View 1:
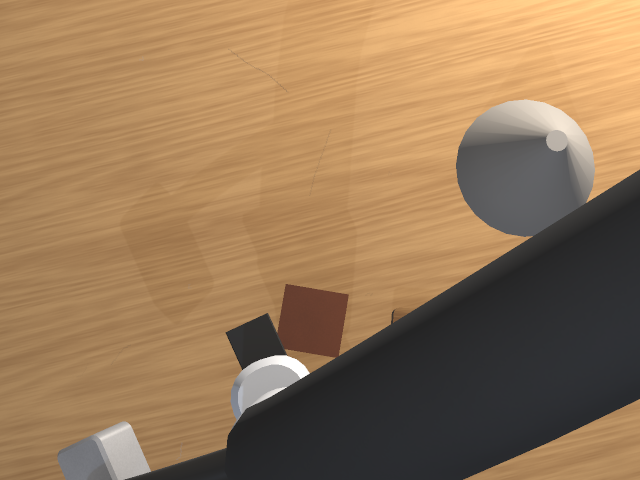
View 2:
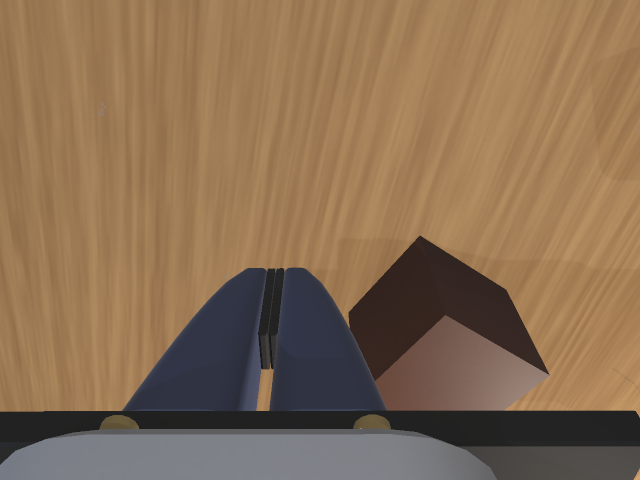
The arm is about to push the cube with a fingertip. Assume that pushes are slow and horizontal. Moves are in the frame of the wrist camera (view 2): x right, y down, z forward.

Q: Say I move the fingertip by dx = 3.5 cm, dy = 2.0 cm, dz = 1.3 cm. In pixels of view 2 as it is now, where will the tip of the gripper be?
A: [414, 358]

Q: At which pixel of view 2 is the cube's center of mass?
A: [437, 340]

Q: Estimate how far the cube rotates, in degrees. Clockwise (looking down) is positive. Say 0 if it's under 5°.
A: 0
